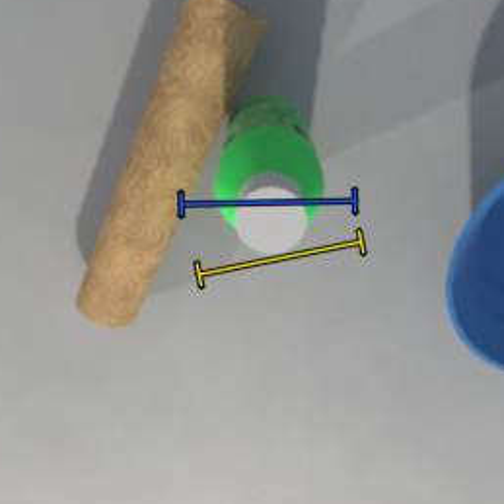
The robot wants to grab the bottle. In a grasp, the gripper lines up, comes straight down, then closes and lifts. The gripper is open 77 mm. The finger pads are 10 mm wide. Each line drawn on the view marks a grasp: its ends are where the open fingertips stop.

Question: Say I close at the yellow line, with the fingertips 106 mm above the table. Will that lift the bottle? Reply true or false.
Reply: false
